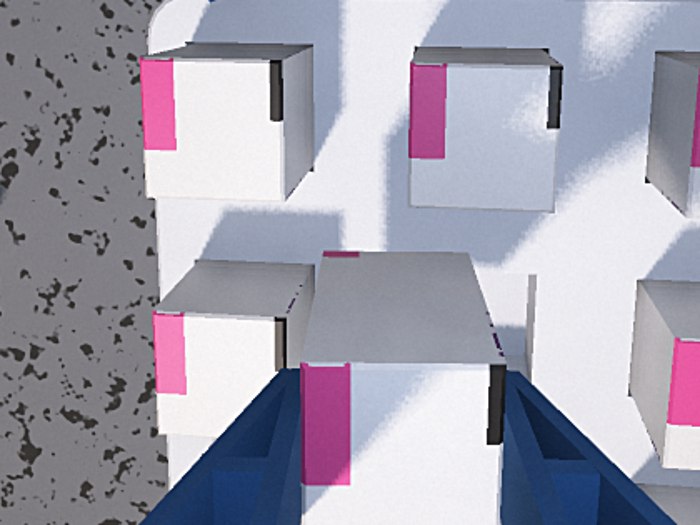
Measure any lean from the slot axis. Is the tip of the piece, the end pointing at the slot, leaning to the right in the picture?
No

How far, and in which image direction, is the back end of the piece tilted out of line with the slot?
5.6° to the right

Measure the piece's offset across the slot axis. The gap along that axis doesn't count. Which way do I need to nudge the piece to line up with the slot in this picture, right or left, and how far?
Right, 16 mm

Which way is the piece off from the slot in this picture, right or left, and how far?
Left, 16 mm

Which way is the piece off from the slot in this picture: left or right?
left

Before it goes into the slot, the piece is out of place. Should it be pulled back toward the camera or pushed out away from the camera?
Pushed out

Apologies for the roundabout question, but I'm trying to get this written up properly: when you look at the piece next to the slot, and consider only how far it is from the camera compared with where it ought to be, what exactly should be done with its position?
Move it farther from the camera

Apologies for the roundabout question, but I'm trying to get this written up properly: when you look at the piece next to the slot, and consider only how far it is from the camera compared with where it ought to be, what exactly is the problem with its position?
It's too close to the camera
